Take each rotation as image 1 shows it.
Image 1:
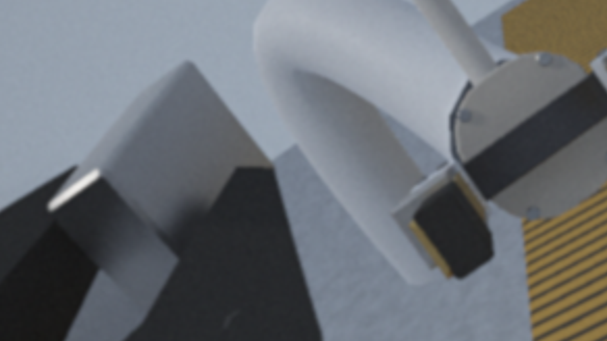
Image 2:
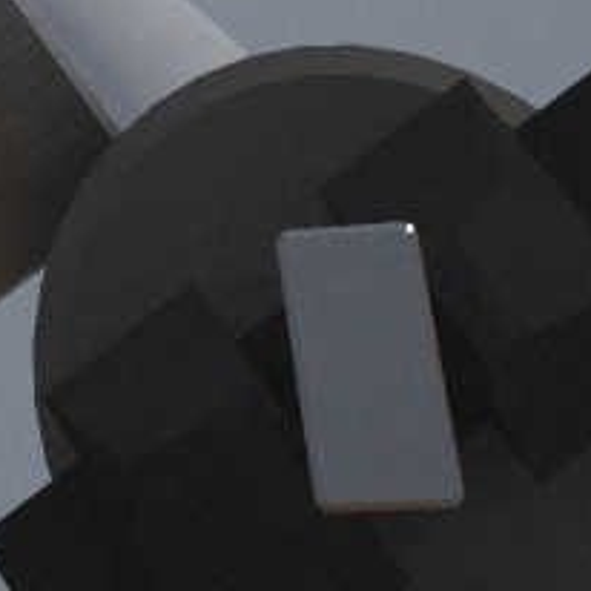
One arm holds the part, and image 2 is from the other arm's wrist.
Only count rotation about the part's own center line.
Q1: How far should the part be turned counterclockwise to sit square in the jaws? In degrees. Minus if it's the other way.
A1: -31
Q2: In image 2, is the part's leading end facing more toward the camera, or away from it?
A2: Toward
